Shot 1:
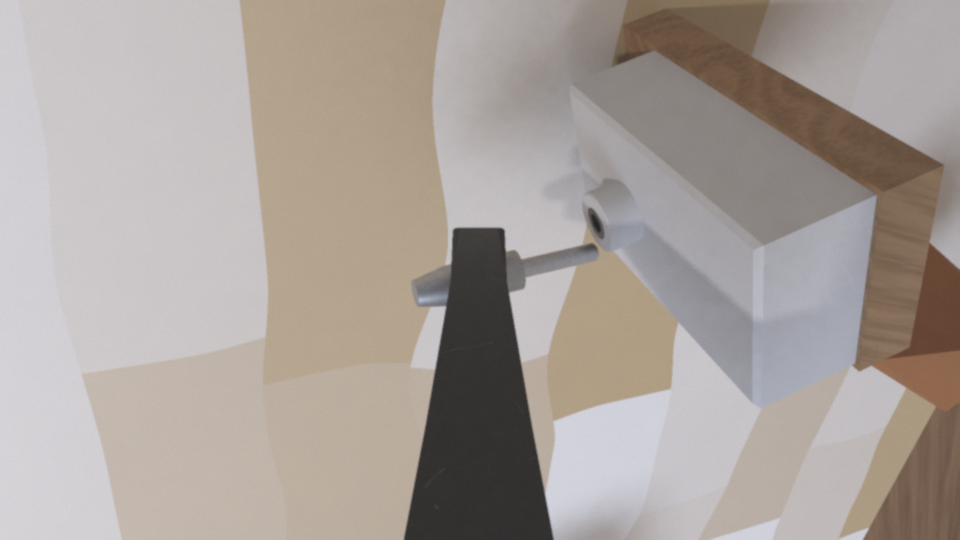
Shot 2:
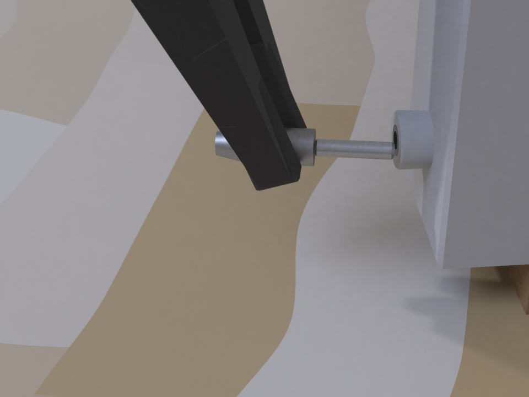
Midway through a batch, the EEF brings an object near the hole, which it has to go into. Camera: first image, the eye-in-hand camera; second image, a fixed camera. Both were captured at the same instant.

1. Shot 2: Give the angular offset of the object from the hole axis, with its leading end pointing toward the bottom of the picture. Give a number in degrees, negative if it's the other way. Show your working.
Leading end at (394, 150)
30 mm back along its center line: (261, 145)
If it were straight, that would be at (261, 157)
The difference has a component of 12.3 px toward the top of the picture
At about 4.45 px/mm, that's 12.3 / 4.45 = 2.8 mm
Its back end leans asin(2.8 / 30) = 5° that way, so its leading end points toward the bottom of the picture
Final answer: 5
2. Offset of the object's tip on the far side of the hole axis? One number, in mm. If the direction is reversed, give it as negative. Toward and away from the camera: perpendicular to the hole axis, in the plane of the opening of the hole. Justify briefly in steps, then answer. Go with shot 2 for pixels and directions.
Shot 2: leading end at (394, 150), hole at (395, 140)
Shot 1: leading end at (595, 251), hole at (596, 223)
Let g be the gap along the axis, d the offset away from shot 2's camera, and s the offset downward in shot 2
s ≈ 2.4 mm
In shot 2 it looks 0.4 mm out along the axis: 0.98 g + 0.18 d = 0.4
In shot 1 it looks 5.5 mm across the axis (down is positive): -0.99 d - 0.14 s = 5.5
Solving: g = 1.5 mm, d = -5.9 mm
Final answer: -5.9
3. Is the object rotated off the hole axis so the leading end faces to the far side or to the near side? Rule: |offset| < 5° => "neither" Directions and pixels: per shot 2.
near side
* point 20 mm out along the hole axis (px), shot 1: (510, 260)
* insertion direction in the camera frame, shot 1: [0.91, -0.39, 0.15]
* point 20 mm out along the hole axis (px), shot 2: (309, 144)
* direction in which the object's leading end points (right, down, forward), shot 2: [0.99, 0.05, -0.11]
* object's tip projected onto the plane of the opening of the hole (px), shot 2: (401, 150)
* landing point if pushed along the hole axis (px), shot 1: (602, 248)
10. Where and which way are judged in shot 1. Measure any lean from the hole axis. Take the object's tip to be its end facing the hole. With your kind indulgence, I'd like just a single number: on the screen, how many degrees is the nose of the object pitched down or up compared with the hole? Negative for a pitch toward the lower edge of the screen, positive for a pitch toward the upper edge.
-10°
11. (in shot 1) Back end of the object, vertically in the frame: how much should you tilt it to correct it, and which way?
10°, down
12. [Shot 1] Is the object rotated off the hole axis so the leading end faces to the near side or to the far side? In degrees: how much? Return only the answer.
7° to the far side
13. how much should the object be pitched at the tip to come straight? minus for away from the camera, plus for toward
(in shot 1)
+7°
